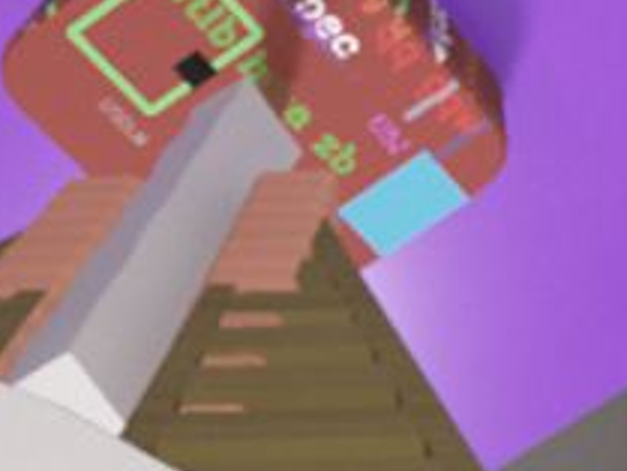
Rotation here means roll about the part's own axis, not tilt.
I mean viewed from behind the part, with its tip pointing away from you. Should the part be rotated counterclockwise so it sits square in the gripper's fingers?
No

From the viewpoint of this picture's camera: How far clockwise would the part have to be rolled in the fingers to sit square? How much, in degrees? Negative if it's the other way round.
30
